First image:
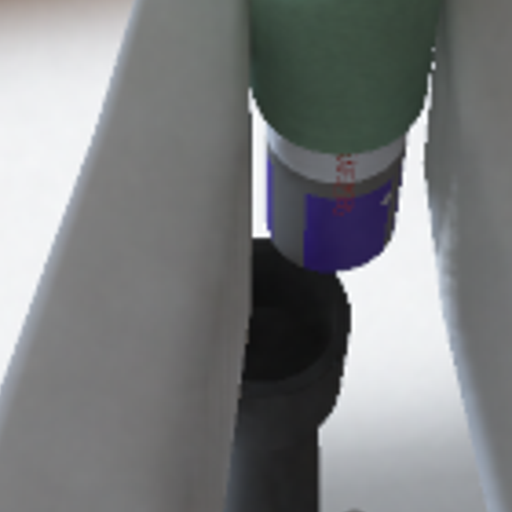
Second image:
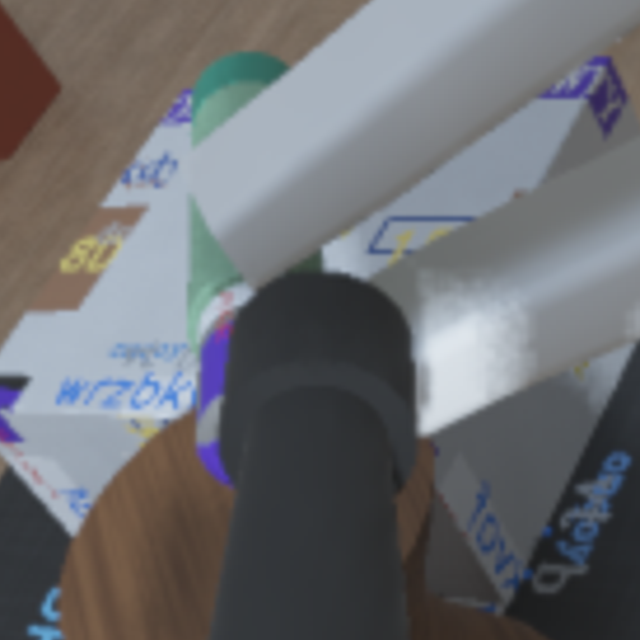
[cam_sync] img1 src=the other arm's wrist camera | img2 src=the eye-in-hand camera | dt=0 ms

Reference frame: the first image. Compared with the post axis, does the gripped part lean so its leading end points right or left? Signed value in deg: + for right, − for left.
+1
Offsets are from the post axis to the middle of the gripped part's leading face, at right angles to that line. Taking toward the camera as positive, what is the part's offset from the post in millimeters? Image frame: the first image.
10 mm
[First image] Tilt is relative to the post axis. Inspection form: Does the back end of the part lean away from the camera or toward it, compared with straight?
The back end leans 4° away from the camera.
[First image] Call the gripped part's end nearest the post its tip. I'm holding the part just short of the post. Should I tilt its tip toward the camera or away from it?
Away from the camera.
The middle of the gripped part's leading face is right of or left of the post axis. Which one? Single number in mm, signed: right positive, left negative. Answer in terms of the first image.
-6
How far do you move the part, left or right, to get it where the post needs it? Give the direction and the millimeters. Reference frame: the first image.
6 mm right
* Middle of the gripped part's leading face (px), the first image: [262, 315]
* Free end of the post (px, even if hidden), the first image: [330, 221]
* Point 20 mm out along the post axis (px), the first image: [324, 317]
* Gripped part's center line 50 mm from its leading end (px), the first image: [258, 474]
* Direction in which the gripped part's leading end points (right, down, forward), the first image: [0.02, -0.57, -0.82]
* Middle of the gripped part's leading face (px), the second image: [320, 349]
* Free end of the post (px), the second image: [263, 444]
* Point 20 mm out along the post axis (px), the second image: [268, 573]
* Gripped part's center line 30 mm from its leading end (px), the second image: [313, 552]
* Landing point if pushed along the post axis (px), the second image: [320, 345]
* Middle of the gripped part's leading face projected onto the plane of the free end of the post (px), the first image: [262, 311]
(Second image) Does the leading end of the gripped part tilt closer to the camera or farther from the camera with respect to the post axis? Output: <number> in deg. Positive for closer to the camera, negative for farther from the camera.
+1
